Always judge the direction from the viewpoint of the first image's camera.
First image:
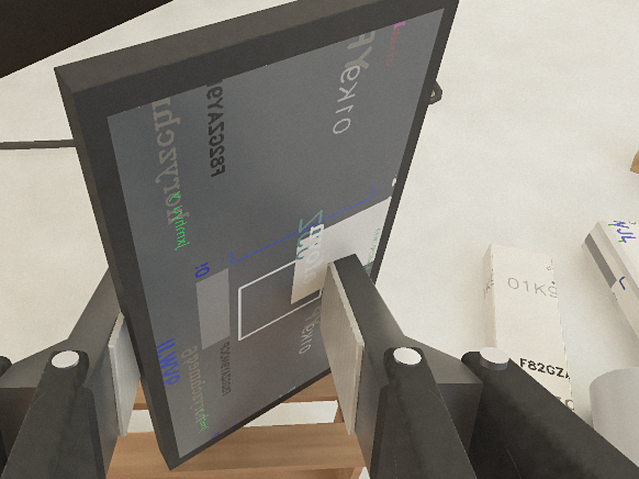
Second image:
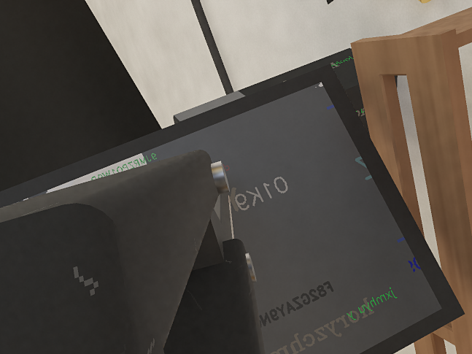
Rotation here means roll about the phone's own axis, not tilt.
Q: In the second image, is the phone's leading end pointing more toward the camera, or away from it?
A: Away
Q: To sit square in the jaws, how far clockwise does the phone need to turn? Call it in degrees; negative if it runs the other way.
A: 31
